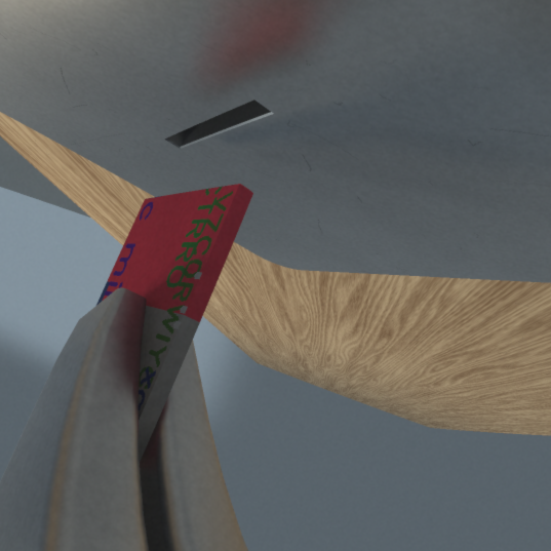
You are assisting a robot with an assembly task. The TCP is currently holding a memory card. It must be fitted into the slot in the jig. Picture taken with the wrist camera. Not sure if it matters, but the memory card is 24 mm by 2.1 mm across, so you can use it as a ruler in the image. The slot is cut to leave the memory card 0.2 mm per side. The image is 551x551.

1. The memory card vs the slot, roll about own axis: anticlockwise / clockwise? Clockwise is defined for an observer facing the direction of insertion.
clockwise

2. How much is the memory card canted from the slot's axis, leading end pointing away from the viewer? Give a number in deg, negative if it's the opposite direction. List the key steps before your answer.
Leading end at [191, 195]
10 mm back along its center line: [160, 265]
If it were straight, that would be at [161, 265]
The difference has a component of 0.2 px toward the viewer
At about 1.2 px/mm, that's 0.2 / 1.2 = 0.2 mm
Its tail end leans asin(0.2 / 10) = 1° that way, so its leading end points away from the viewer
So: +1

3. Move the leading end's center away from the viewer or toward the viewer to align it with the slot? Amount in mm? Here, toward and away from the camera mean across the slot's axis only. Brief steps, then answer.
Leading end at [191, 195], slot at [211, 127]
Gap along the axis ≈ 10.1 mm
Pushed straight in, it lands at [220, 129]
Its miss has a component of 2.0 px toward the viewer
Scale that way ≈ 3.05 px/mm
Offset = 2.0 / 3.05 = 0.7 mm
So: away, 0.7 mm

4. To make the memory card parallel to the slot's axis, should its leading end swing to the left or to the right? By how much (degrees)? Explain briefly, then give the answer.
Leading end at [191, 195]
10 mm back along its center line: [160, 265]
If it were straight, that would be at [161, 265]
The difference has a component of 0.4 px to the left
At about 8.03 px/mm, that's 0.4 / 8.03 = 0.0 mm
Its tail end leans asin(0.0 / 10) = 0° that way
So: 0°

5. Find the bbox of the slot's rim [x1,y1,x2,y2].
[166, 101, 271, 147]

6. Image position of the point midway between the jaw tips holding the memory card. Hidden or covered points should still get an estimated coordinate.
[133, 316]

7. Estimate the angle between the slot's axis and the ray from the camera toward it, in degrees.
66°

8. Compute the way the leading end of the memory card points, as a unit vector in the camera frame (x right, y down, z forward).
[0.39, -0.90, 0.18]

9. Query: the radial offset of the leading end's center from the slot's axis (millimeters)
1.4 mm
